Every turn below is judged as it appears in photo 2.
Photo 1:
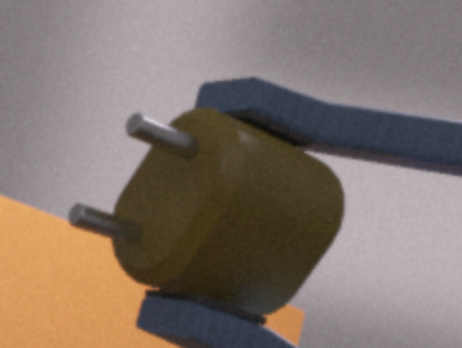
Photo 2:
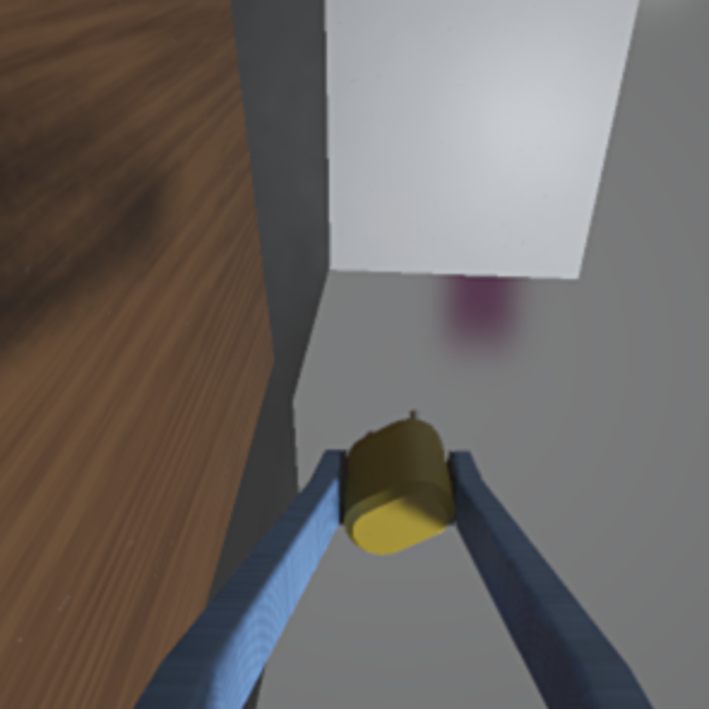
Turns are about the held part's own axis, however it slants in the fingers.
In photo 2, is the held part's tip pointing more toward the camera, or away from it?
away

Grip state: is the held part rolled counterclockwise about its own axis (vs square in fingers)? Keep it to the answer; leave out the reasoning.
yes
